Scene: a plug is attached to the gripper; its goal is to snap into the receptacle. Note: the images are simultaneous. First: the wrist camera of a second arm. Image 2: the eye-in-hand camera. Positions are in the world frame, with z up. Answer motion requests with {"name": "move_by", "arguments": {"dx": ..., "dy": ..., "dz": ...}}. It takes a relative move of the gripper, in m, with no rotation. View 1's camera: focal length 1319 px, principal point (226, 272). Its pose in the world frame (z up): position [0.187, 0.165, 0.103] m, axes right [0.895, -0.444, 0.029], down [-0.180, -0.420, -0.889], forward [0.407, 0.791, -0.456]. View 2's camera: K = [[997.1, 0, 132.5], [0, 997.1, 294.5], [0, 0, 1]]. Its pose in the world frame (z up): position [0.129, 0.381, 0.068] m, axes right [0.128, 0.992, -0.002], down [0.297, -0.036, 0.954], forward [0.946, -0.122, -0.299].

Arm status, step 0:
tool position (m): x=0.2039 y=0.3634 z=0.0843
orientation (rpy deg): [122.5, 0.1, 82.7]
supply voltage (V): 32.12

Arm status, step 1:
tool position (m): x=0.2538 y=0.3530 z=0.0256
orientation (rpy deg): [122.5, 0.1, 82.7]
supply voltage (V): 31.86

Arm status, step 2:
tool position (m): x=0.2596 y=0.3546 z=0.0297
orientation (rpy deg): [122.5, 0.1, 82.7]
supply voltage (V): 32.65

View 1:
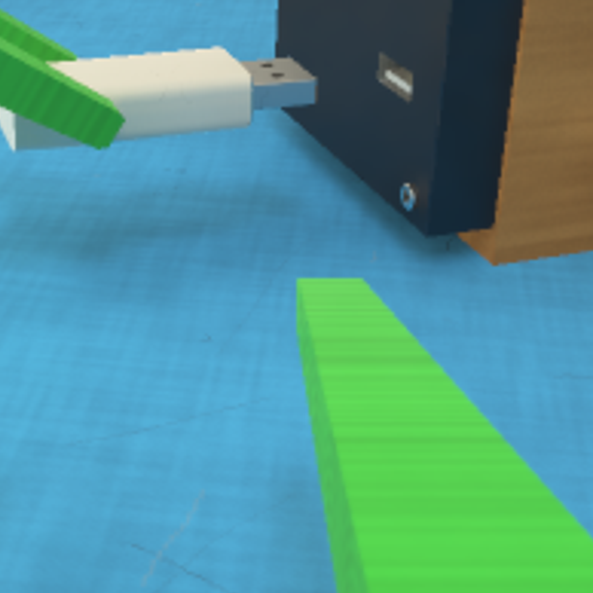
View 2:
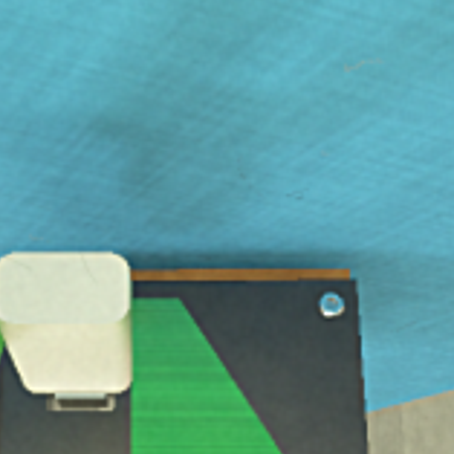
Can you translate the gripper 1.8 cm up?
{"name": "move_by", "arguments": {"dx": 0.0000, "dy": 0.0000, "dz": 0.0180}}
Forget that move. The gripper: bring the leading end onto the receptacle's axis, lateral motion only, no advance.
{"name": "move_by", "arguments": {"dx": -0.0001, "dy": -0.0014, "dz": -0.0005}}
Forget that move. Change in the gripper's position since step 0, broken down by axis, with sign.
x=0.0557 y=-0.0088 z=-0.0546
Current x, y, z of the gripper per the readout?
x=0.2596 y=0.3546 z=0.0297
